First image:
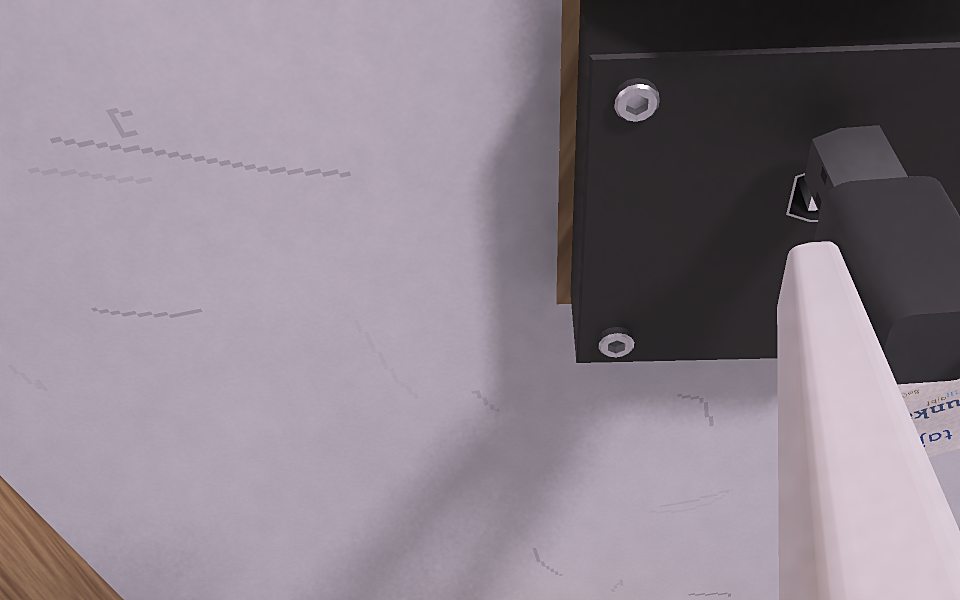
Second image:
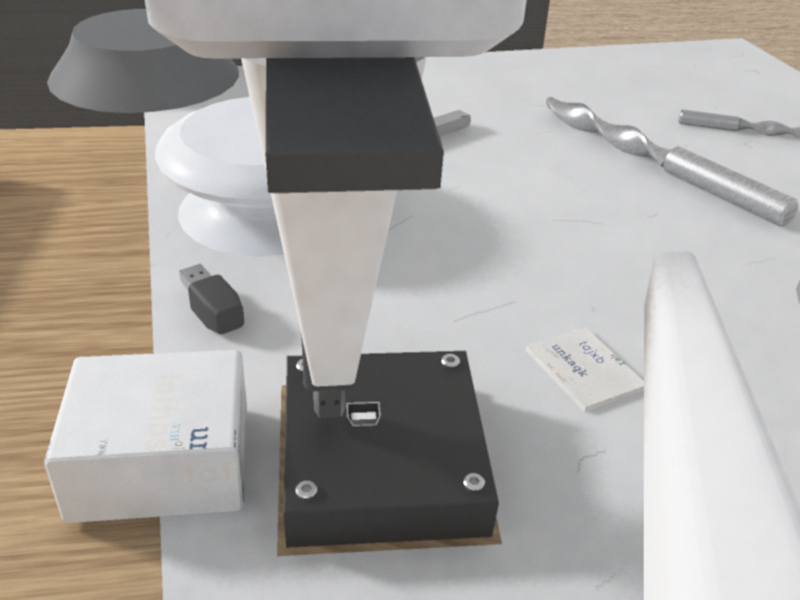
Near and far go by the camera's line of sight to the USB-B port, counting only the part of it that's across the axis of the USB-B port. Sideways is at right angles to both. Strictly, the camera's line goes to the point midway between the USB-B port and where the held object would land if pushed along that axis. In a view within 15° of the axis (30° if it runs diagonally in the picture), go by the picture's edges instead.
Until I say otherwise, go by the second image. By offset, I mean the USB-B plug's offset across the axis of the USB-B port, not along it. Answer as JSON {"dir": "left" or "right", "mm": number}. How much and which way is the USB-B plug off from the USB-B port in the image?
{"dir": "left", "mm": 9.0}
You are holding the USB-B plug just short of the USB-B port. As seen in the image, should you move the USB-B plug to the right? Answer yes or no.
Yes
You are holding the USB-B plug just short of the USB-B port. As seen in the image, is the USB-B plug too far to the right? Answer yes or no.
No
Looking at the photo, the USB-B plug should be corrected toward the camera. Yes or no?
No
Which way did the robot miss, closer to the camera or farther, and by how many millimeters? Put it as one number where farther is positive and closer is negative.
-1.4 mm
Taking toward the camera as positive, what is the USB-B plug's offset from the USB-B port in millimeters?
1.4 mm
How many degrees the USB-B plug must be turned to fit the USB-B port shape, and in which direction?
2° clockwise
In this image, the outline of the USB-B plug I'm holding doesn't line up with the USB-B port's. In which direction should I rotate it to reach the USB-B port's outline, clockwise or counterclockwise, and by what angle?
Clockwise, 2°.
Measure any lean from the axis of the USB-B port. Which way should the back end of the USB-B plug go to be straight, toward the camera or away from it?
Toward the camera, by 2°.
